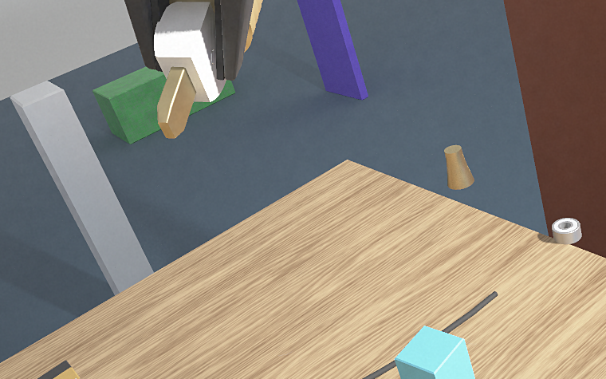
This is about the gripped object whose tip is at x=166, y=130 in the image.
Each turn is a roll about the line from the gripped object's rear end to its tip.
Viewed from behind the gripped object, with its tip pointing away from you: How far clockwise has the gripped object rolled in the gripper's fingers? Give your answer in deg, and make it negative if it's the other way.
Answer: 9.9

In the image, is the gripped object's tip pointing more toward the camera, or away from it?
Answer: Toward

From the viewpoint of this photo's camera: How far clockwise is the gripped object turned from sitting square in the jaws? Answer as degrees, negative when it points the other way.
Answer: -9.9

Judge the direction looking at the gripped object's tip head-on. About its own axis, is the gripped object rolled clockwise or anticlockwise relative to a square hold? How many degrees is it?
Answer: 9.9° anticlockwise
